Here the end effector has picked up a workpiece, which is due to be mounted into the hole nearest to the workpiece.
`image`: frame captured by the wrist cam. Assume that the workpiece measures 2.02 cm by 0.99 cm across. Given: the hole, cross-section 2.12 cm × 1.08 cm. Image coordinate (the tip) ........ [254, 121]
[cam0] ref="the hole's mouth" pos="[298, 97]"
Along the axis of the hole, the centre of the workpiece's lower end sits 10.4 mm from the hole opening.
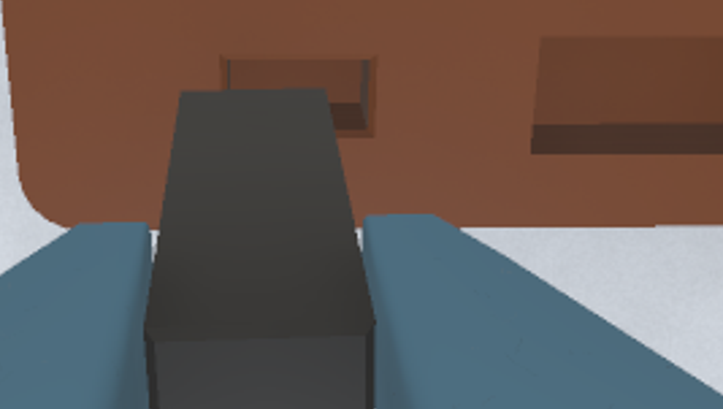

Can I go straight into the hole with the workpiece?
No. Move the workpiece 7 mm right. Then push it straight in.
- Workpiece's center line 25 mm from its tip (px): [256, 184]
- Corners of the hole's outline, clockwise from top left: [226, 61], [370, 61], [368, 131], [228, 132]
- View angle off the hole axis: 16°
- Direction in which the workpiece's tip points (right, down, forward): [-0.06, -0.44, 0.90]
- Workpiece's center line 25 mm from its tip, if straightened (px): [253, 181]
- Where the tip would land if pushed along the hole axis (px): [254, 100]
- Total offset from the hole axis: 7 mm
